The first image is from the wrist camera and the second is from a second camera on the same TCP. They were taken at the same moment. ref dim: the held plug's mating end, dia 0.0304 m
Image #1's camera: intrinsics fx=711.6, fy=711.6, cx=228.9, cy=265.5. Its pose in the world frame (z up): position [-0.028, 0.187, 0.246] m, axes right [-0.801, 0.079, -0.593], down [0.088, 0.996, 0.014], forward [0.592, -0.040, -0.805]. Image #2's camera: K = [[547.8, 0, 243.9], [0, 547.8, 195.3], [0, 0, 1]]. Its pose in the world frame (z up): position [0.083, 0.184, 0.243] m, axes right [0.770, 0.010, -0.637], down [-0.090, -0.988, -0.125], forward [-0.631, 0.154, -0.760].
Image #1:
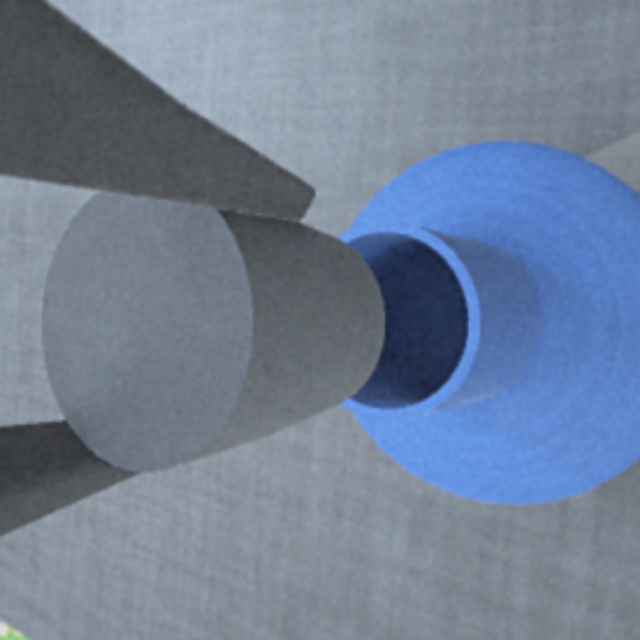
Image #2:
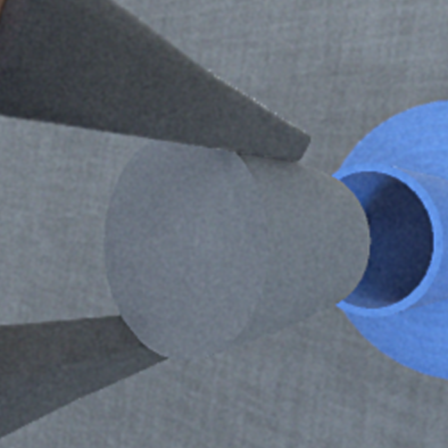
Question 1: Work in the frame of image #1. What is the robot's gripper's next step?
It's lined up and straight, so push it straight in.
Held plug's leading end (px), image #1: (302, 320)
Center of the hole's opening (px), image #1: (381, 319)
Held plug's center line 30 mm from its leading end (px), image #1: (161, 320)
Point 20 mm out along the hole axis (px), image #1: (322, 320)
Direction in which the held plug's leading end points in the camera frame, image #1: [0.62, 0.06, 0.79]
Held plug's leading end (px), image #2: (305, 240)
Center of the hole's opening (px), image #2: (365, 239)
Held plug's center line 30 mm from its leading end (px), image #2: (196, 242)
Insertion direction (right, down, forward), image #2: [0.62, 0.05, 0.78]
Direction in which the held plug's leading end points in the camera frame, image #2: [0.62, 0.05, 0.78]
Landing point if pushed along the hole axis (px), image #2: (365, 239)
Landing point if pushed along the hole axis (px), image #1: (380, 320)
